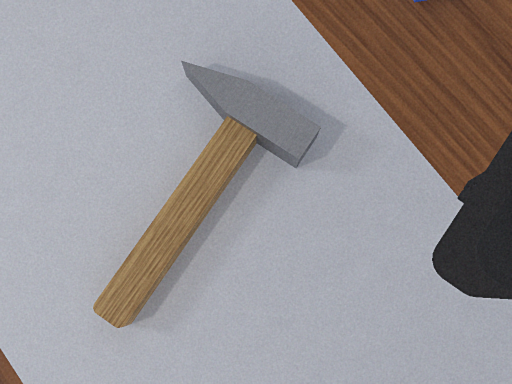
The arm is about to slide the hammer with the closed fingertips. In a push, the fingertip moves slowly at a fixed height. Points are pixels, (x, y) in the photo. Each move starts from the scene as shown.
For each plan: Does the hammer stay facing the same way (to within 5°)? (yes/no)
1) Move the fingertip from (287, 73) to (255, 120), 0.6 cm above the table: yes
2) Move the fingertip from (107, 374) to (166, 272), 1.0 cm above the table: yes
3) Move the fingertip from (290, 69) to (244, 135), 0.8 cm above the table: yes
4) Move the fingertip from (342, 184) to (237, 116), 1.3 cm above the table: yes
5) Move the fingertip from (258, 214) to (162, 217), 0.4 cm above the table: no
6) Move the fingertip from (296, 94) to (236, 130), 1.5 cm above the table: yes
